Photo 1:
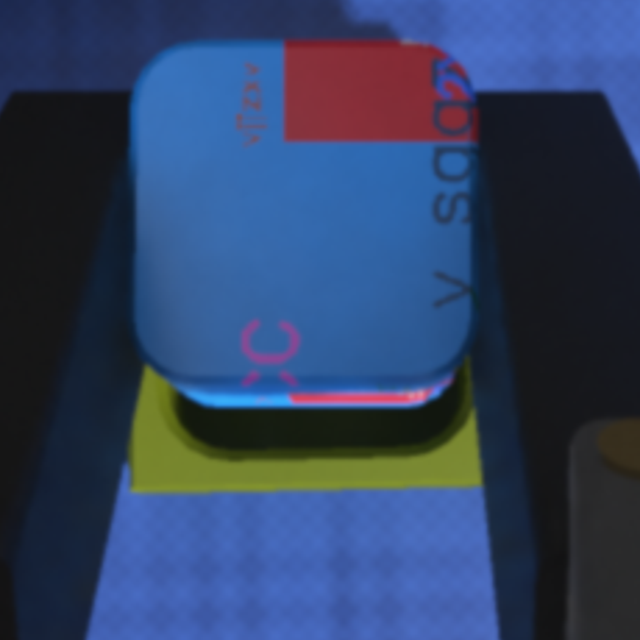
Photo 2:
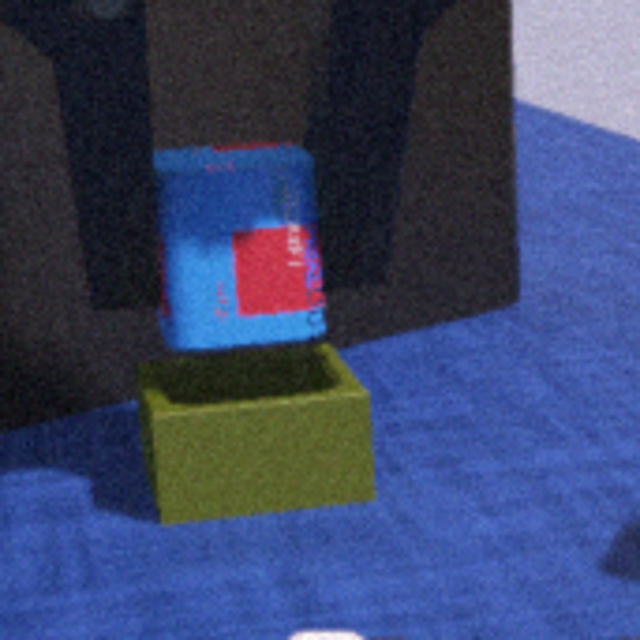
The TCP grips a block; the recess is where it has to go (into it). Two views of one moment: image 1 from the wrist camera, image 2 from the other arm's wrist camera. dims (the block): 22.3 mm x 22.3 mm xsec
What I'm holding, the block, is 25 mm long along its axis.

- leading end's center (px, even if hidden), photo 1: x=312, y=261
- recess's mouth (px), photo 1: x=315, y=298
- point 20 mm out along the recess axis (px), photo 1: x=308, y=265
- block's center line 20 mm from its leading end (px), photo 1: x=305, y=220
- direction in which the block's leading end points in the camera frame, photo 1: [0.00, 0.15, 0.99]
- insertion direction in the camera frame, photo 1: [0.00, 0.15, 0.99]
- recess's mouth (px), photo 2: x=246, y=377
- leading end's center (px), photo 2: x=240, y=329
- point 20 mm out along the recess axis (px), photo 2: x=235, y=238
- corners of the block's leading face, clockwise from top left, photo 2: x=161, y=321, x=303, y=307, x=325, y=339, x=172, y=353
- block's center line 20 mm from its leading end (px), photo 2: x=230, y=190
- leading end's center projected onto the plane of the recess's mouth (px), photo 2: x=244, y=373
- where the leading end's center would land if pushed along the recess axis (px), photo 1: x=314, y=271

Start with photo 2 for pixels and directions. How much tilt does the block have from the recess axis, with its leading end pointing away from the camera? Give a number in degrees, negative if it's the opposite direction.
0.0

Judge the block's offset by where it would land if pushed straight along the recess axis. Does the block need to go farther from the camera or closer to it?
Closer to the camera, by 2 mm.

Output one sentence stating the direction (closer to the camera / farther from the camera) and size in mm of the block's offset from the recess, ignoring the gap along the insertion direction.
The block is 2 mm farther from the camera.

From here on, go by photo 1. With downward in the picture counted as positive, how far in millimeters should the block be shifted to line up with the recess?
+2 mm

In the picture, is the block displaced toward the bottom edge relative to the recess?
No
